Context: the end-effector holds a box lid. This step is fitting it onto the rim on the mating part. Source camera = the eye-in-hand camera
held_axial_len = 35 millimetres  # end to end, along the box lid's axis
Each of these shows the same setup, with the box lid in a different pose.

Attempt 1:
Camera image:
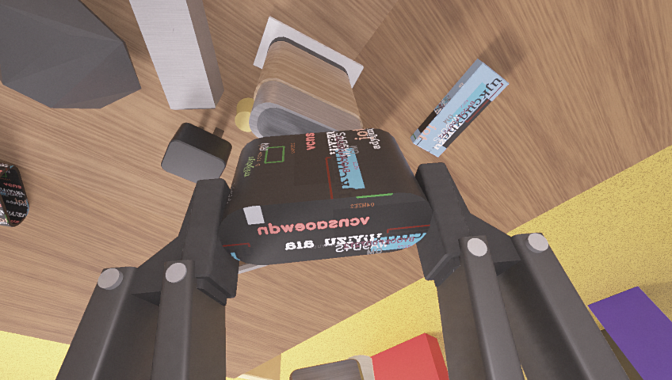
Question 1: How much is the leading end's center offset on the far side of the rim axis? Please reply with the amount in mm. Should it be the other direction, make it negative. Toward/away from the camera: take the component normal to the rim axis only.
-1.0

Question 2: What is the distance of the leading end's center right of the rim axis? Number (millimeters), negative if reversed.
2.8

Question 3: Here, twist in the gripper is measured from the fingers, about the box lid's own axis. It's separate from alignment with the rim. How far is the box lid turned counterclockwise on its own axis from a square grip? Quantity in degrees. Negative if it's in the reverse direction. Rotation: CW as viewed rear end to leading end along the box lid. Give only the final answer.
0

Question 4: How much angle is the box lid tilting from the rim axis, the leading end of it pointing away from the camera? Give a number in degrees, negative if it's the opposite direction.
2

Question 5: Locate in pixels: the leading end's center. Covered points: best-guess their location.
x=320, y=160

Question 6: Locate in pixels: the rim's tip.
x=311, y=139

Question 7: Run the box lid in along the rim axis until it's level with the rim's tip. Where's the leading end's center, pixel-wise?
x=318, y=137

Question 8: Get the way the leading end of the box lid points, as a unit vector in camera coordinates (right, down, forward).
[-0.10, -0.62, 0.78]

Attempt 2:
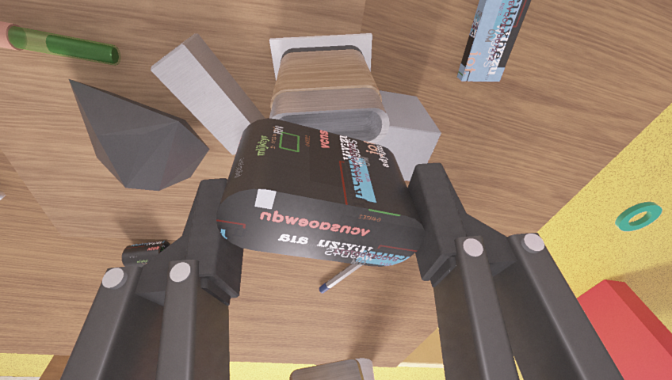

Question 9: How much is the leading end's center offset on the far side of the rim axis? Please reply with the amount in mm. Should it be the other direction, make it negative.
0.0

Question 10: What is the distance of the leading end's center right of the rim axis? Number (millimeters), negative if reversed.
-3.6

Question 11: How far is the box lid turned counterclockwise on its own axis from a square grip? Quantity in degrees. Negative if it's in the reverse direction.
-20

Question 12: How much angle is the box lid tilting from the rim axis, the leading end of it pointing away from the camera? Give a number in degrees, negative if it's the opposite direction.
-1

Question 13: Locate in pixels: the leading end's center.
x=321, y=159

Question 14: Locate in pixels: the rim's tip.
x=329, y=129

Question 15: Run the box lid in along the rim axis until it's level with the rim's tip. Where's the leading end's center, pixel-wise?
x=320, y=129

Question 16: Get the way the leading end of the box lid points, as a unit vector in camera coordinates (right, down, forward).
[-0.08, -0.65, 0.76]

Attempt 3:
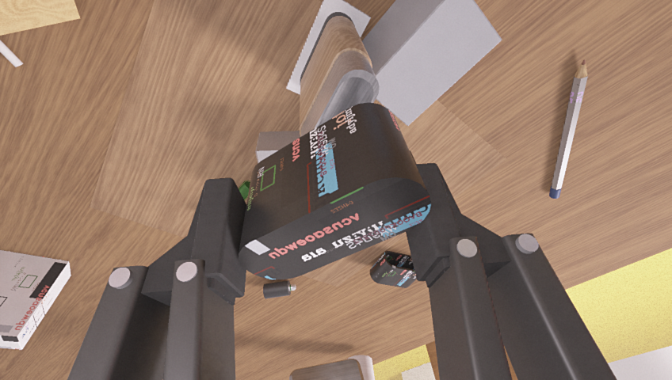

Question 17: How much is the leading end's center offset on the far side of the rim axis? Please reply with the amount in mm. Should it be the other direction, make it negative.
-2.6

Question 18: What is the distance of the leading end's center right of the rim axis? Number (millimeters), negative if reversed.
-7.2

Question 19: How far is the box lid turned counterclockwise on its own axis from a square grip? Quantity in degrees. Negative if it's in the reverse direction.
30

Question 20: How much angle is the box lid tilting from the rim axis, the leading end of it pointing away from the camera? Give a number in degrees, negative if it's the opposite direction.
-2

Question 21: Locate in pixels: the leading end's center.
x=321, y=157

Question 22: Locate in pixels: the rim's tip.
x=337, y=126

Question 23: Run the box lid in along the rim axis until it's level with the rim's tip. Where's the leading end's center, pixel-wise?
x=319, y=122

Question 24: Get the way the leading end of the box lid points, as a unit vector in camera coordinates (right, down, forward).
[-0.09, -0.70, 0.71]

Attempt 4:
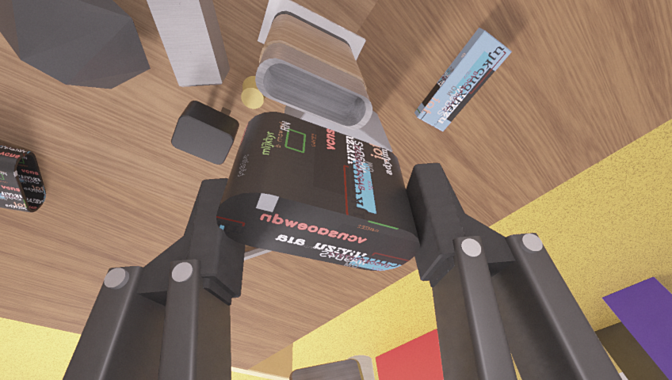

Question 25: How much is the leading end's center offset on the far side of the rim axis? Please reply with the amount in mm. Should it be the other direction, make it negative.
8.9

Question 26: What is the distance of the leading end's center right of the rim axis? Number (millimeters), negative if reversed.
1.2

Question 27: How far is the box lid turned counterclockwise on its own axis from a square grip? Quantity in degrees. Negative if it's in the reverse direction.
-25

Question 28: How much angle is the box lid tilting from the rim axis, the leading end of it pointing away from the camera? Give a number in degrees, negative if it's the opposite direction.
-5

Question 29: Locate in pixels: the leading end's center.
x=325, y=156

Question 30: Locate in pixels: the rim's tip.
x=316, y=97

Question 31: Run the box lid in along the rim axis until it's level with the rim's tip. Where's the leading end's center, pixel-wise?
x=321, y=117

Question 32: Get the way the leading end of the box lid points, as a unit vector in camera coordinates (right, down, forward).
[-0.02, -0.72, 0.70]

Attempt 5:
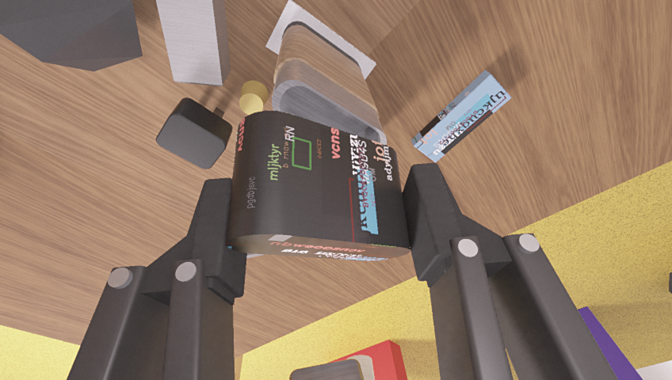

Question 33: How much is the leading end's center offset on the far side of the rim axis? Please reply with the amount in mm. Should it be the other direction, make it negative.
-2.4

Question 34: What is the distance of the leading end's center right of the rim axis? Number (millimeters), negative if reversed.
-4.1

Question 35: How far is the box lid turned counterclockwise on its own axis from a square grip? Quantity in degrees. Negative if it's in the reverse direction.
-31

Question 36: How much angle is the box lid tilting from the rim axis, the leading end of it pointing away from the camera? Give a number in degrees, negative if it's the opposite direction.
-26

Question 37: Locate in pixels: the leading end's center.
x=324, y=147

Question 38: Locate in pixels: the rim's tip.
x=332, y=125

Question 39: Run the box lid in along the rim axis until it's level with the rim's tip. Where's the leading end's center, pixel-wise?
x=321, y=120

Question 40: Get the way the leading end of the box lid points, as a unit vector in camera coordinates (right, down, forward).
[-0.04, -0.92, 0.39]
